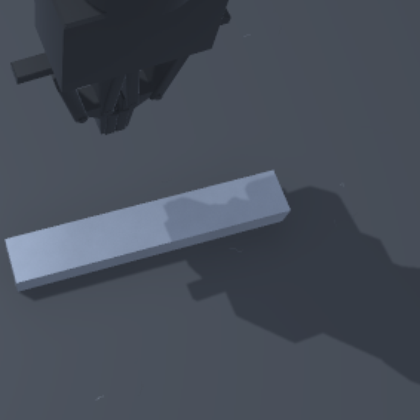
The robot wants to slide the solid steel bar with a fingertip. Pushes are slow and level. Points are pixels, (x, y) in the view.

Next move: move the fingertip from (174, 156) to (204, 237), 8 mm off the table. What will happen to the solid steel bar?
It slides, and turns clockwise by about 25° (seen from above).
